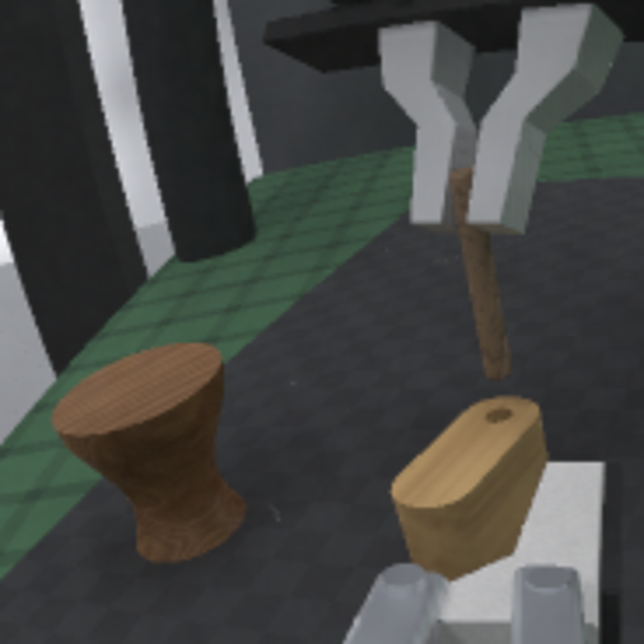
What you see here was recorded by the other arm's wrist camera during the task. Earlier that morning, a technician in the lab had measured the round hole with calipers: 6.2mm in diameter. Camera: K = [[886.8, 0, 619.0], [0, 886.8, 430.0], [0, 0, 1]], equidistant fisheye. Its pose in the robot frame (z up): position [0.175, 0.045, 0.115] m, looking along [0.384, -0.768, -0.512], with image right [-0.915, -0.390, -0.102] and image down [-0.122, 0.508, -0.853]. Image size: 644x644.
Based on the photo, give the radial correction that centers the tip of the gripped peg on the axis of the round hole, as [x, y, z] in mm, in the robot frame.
[0.6, 2.3, 0.0]
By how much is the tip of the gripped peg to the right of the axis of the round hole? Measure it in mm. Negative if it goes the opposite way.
2
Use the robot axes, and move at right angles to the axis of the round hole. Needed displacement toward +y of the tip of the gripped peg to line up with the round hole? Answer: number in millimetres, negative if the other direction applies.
2
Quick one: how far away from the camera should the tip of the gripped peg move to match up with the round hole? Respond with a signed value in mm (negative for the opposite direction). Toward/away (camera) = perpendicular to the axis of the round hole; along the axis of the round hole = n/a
-2
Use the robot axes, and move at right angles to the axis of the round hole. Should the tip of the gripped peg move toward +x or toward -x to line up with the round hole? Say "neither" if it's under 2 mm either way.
neither
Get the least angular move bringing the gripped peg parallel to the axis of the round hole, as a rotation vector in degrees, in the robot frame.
[0, 0, 0]
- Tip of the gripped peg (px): (499, 373)
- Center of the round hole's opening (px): (498, 415)
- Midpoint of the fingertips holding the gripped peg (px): (466, 228)
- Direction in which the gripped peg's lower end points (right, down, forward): [0.10, 0.85, 0.51]
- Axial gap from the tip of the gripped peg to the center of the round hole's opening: 9 mm
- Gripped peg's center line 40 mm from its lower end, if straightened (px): (467, 193)
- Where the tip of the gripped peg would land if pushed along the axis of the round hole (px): (506, 410)
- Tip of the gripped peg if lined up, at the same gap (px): (491, 378)
